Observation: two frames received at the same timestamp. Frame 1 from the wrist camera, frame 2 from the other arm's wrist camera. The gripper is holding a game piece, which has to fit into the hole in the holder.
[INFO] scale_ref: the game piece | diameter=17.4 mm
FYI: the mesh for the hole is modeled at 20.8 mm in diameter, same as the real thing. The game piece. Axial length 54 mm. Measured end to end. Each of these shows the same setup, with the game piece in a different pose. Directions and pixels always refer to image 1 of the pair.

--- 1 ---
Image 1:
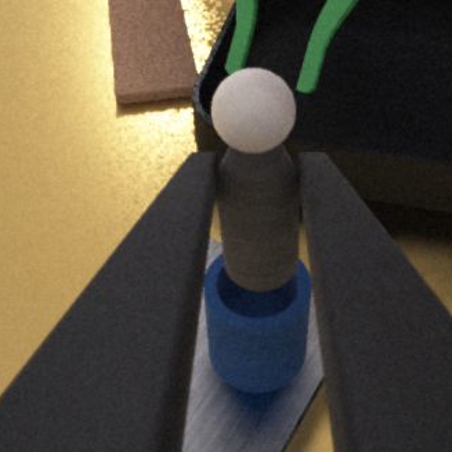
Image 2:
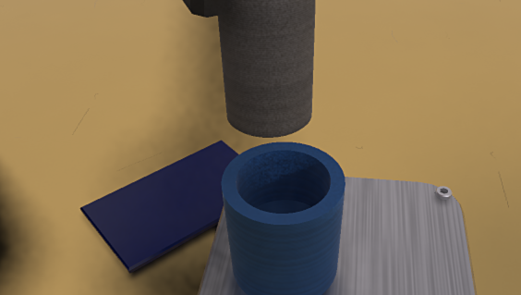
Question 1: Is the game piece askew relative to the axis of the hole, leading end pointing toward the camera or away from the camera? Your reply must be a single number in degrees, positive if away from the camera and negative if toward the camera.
4
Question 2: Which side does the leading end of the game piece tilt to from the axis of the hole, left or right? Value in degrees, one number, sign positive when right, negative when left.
2
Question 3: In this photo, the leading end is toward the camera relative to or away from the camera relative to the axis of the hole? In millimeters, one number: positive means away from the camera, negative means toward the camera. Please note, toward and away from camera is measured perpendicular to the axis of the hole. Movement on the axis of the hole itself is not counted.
-4.5
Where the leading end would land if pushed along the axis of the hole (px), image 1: (261, 298)

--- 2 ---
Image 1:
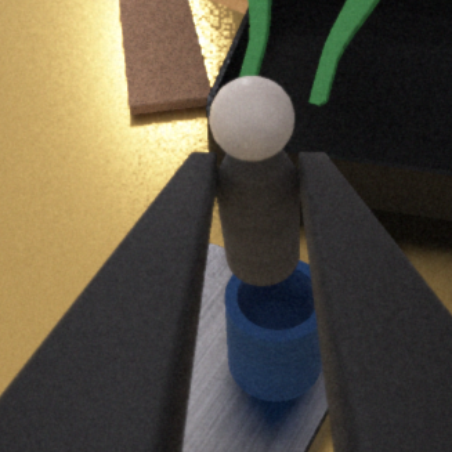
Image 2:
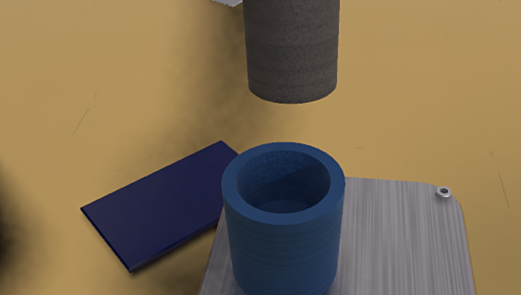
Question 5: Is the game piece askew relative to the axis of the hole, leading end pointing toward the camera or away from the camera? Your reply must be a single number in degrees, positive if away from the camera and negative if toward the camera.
8
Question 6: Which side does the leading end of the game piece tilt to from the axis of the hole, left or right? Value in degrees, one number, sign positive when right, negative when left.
3
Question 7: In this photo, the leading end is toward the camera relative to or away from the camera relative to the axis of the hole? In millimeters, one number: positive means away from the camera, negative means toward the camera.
-3.5
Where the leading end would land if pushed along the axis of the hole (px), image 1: (262, 306)

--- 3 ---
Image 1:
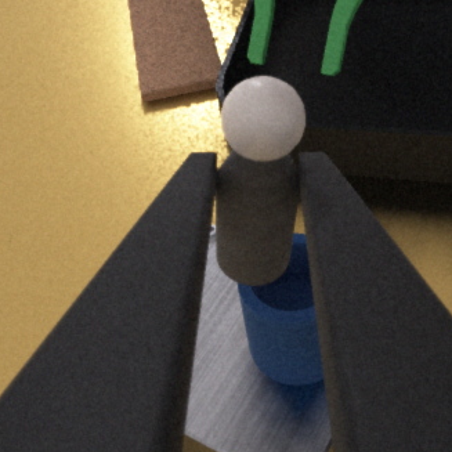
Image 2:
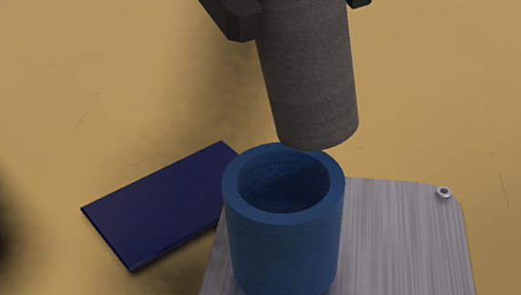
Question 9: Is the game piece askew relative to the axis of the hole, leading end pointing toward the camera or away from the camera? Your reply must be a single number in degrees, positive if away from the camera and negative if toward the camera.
8
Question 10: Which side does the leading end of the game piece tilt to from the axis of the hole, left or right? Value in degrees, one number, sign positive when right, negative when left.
-7
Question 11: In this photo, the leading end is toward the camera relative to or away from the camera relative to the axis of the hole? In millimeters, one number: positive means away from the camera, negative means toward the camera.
-0.5
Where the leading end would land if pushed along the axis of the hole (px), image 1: (257, 281)
